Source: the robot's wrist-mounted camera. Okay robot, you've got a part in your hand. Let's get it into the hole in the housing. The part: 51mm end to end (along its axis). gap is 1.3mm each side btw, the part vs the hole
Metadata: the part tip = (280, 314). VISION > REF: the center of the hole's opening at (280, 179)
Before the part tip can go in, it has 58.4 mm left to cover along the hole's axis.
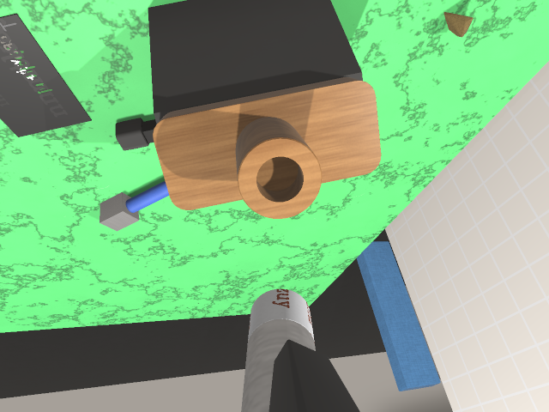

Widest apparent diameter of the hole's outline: 48 px
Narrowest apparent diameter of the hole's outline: 45 px
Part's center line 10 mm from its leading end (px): (280, 339)
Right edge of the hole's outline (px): (303, 173)
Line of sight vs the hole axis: 18°
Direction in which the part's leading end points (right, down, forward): [0.00, -0.31, 0.95]
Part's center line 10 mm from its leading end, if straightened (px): (285, 341)
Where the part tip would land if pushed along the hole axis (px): (262, 221)
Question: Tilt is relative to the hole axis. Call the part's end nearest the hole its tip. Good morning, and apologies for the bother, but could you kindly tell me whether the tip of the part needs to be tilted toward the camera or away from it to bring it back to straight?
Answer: Toward
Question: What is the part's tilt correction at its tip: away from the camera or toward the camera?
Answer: The tip needs 4° toward the camera.
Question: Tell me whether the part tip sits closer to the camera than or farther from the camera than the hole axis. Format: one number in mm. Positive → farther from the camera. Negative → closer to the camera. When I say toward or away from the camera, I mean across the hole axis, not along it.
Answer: +13.6
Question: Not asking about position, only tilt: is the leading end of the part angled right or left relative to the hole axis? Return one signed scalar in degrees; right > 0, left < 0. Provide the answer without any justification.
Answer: +5
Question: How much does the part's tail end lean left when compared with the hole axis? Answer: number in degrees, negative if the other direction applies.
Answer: +5
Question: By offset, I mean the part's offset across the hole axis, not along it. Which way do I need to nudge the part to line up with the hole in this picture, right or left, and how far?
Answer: Right, 10.0 mm
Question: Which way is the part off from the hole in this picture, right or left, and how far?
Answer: Left, 10.0 mm
